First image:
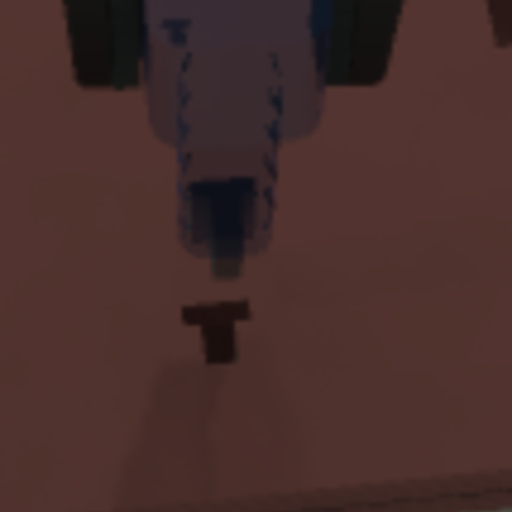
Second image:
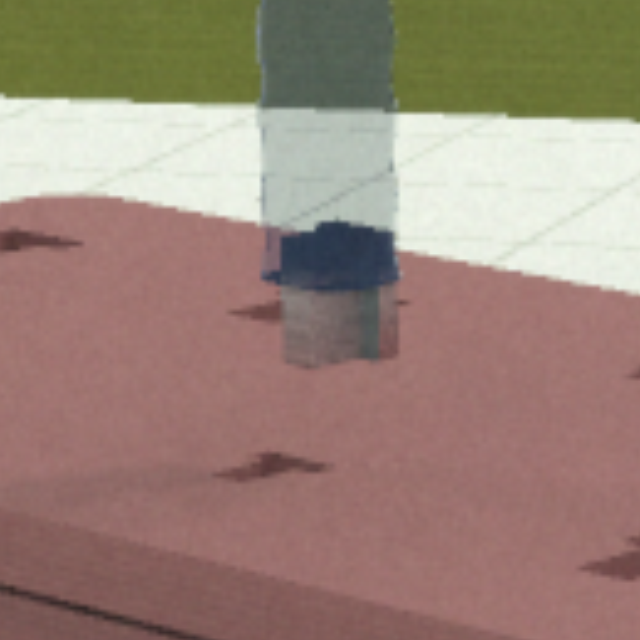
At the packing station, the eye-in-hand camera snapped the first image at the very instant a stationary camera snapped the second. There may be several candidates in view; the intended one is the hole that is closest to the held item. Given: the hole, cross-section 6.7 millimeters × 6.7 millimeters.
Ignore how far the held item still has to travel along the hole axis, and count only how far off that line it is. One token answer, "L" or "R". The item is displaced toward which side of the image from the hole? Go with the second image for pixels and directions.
R

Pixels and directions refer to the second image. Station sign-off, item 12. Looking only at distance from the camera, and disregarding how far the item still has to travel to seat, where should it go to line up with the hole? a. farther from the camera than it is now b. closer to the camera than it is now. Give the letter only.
b

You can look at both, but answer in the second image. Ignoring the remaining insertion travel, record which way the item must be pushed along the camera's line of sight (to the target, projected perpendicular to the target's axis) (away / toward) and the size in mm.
Toward, 3 mm
